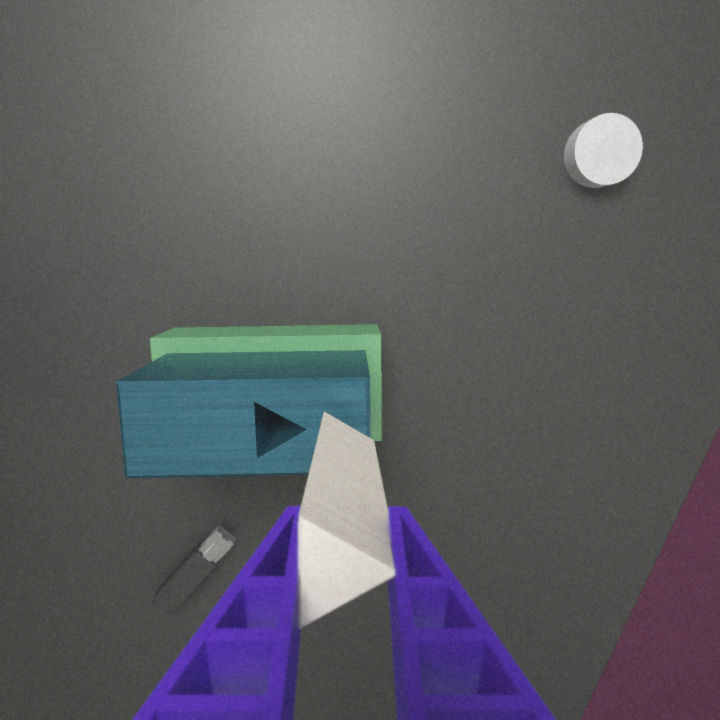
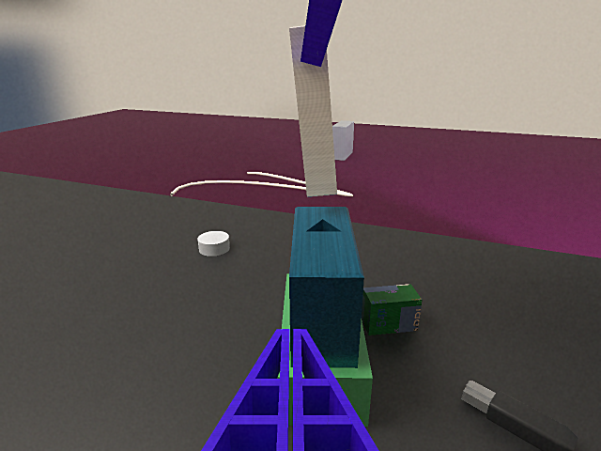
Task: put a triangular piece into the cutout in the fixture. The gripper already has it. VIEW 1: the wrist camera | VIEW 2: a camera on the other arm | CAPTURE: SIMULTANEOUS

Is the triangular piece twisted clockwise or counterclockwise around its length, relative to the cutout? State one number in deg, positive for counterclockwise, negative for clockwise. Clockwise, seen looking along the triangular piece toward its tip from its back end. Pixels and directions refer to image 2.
-1.5
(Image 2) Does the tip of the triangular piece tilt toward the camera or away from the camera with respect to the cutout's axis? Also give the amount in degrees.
0.0°
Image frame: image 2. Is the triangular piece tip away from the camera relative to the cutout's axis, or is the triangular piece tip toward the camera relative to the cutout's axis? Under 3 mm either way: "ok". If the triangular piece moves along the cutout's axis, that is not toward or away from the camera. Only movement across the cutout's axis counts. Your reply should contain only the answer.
Away
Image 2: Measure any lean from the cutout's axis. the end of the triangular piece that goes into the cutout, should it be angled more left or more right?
left
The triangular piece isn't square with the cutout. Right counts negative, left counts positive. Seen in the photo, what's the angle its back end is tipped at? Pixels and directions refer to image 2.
5.9°
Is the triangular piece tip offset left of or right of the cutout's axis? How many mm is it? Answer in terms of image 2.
Left, 1.2 mm
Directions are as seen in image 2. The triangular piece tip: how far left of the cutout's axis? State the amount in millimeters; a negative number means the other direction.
+1.2
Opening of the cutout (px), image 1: (272, 430)
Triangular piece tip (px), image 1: (340, 439)
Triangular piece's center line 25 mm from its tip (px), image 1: (339, 459)
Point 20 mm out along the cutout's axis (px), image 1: (264, 449)
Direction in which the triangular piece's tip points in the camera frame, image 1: [-0.02, -0.08, 1.00]
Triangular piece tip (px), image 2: (322, 193)
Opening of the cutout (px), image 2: (323, 227)
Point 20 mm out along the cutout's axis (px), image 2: (324, 195)
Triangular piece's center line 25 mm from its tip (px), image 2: (318, 154)
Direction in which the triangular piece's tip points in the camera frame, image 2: [0.11, 0.91, 0.40]
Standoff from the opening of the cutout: 12.9 mm
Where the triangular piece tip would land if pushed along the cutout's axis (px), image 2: (321, 211)
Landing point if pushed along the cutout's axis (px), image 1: (341, 427)
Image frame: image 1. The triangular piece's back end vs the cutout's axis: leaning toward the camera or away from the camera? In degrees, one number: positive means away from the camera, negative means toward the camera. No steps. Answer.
-5.8
